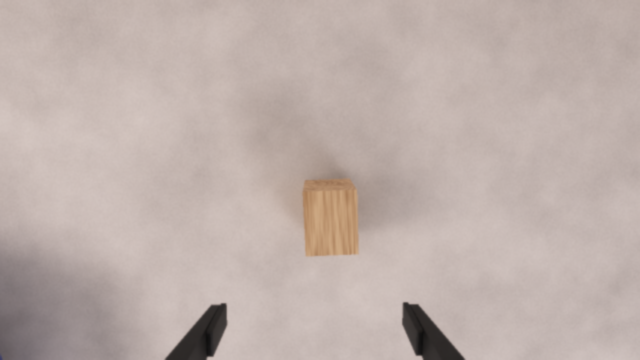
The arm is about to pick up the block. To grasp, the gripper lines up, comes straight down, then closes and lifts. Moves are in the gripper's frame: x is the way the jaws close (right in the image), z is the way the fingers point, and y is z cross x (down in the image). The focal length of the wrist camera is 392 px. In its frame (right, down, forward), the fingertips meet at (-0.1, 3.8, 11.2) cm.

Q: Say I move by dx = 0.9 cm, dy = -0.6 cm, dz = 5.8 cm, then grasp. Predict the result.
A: The fingers miss it, and close on air.

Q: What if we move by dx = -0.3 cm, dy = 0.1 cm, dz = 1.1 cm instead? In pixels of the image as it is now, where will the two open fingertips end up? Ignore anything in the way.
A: (226, 299) and (386, 299)

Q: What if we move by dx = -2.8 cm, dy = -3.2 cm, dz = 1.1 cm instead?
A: (140, 197) and (306, 197)
